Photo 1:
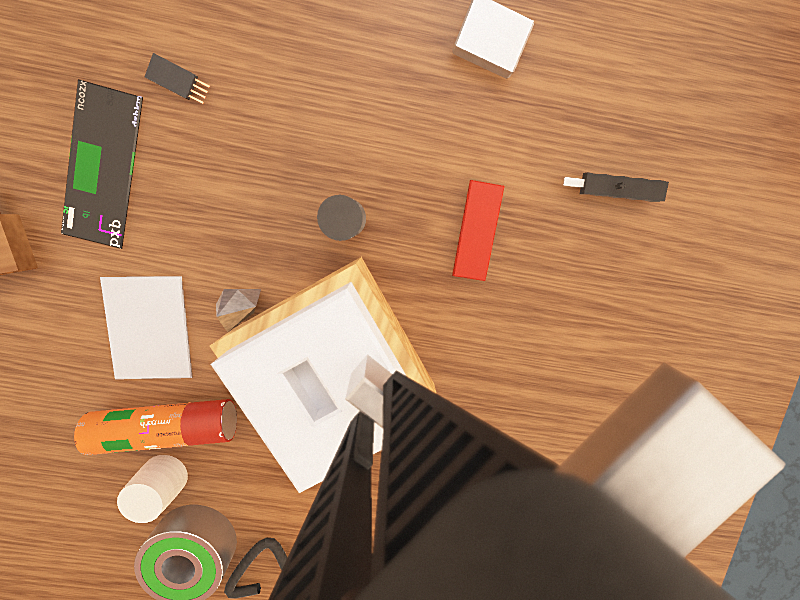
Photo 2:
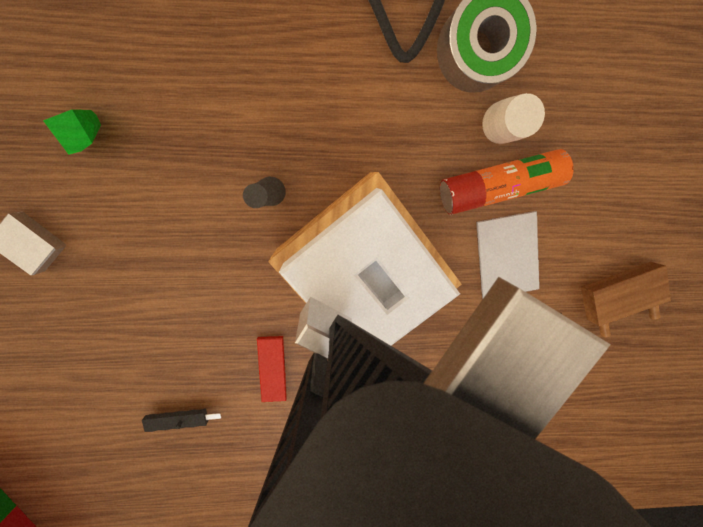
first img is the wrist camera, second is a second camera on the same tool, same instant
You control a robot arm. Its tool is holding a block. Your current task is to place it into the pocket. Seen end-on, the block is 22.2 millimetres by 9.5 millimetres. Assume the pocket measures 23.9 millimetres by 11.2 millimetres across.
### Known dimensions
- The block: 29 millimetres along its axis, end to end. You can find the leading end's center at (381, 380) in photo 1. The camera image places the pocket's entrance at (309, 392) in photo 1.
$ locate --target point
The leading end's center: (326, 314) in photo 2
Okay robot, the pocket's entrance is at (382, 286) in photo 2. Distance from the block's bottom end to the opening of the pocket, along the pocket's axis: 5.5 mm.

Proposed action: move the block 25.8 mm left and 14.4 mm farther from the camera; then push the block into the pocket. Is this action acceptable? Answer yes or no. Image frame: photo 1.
No. Tilt the block's tail end 2.9° farther from the camera, pivoting on its leading end. Twist it 20.5° clockwise, as seen from its tail end. Then make that move, and push it straight in.
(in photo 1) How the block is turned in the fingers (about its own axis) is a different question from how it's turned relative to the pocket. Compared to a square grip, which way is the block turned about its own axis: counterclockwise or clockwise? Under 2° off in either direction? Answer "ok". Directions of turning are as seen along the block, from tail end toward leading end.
ok
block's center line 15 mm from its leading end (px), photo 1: (381, 394)
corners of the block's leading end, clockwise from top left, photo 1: (367, 356), (408, 389), (395, 404), (354, 371)
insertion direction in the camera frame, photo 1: [-0.04, -0.20, 0.98]
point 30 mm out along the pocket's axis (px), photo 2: (393, 310)
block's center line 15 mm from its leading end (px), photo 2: (325, 330)
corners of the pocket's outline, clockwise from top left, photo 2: (357, 275), (376, 261), (405, 297), (387, 311)
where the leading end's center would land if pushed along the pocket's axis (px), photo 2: (326, 310)
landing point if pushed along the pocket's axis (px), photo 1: (382, 375)
